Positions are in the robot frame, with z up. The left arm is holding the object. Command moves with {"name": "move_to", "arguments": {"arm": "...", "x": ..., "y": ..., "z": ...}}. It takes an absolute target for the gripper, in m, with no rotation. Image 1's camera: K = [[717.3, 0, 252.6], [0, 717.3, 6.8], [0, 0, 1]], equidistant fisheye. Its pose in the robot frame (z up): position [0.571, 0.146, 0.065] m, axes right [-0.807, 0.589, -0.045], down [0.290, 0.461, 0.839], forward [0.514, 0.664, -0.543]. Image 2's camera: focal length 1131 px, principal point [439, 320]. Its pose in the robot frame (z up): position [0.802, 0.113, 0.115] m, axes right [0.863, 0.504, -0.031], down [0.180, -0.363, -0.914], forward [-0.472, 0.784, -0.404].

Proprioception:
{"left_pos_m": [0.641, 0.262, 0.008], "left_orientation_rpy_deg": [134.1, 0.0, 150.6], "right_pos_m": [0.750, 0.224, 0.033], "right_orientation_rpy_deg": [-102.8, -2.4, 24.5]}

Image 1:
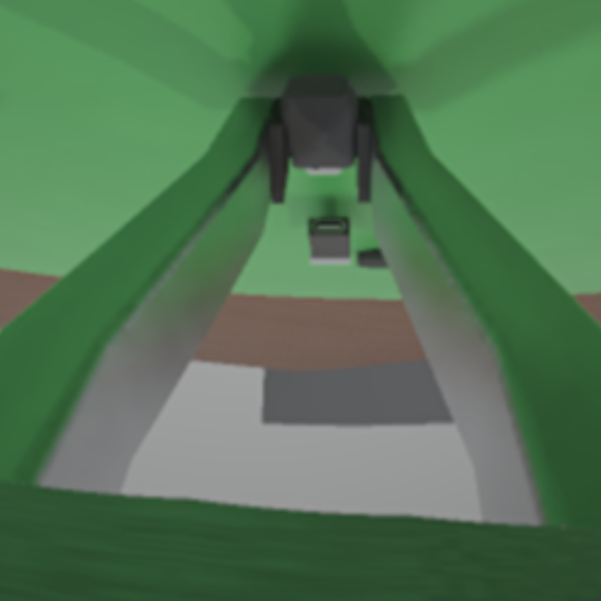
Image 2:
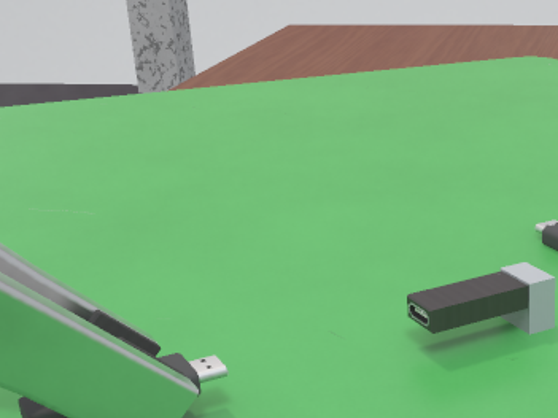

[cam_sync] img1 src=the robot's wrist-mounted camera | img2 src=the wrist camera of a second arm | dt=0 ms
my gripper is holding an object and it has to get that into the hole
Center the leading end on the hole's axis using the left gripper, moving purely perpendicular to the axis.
{"name": "move_to", "arguments": {"arm": "left", "x": 0.641, "y": 0.262, "z": 0.008}}
